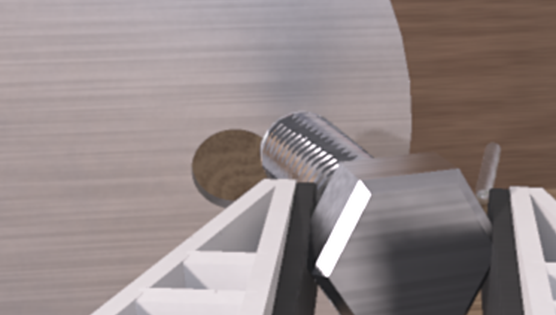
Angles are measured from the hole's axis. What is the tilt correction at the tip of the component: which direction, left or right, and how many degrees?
Right, 11°

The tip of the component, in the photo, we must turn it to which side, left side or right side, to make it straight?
right

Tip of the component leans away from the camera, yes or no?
Yes

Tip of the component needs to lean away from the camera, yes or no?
No

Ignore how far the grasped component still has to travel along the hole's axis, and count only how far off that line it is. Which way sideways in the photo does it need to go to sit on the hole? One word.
left

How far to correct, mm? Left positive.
9.6 mm

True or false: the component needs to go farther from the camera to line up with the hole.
True

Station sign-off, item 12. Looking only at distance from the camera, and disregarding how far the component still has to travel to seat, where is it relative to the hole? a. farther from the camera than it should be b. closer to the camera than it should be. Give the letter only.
b
